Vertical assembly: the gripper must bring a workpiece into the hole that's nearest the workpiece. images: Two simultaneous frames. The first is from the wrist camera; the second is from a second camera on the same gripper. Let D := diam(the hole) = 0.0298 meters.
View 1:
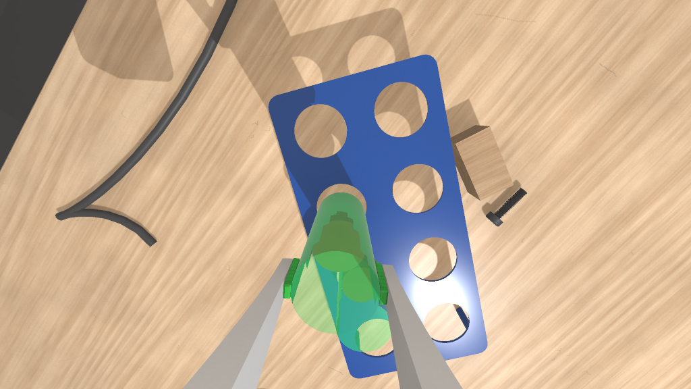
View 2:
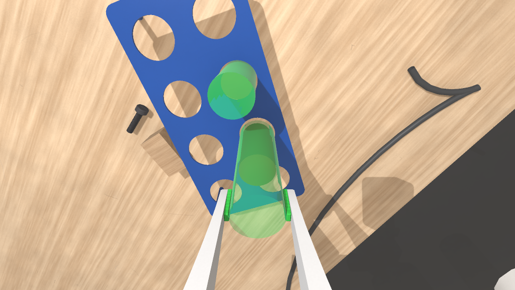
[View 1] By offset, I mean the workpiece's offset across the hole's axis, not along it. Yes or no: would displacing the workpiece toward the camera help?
Yes
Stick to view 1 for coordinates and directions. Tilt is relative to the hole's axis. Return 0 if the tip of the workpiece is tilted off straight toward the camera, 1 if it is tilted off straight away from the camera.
1
